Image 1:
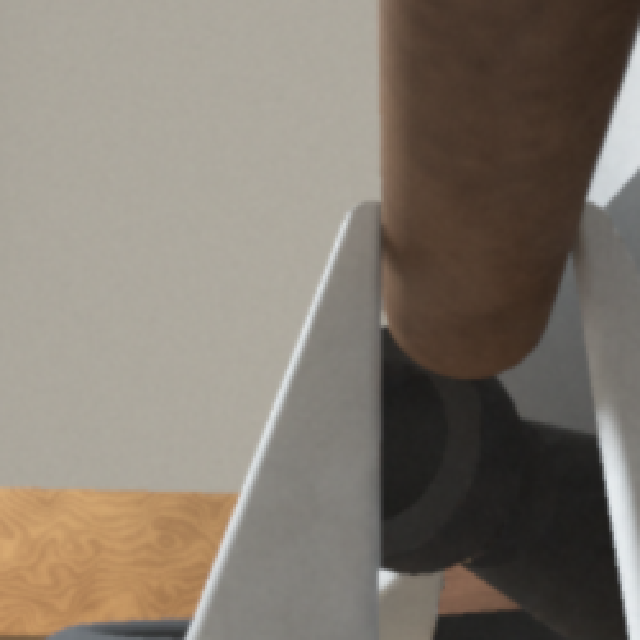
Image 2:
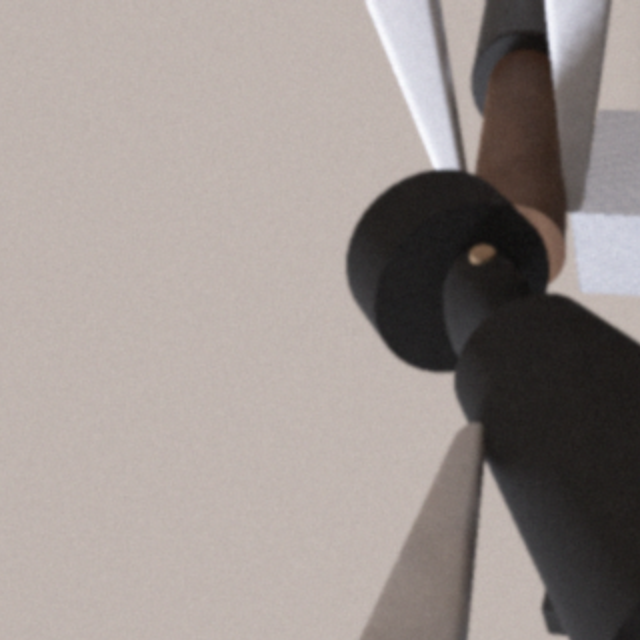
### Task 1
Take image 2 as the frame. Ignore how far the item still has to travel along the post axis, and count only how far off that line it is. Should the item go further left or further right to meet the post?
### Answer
right
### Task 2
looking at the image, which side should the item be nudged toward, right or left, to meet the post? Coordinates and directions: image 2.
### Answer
right
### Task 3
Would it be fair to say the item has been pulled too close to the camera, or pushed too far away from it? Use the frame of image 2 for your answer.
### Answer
pulled
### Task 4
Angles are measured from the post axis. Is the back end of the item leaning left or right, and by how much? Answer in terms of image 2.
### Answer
Right, 30°
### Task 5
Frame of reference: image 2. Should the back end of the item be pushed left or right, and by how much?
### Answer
Left, 30°
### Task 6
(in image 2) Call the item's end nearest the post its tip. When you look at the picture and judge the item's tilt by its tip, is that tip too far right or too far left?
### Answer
The tip is too far left.
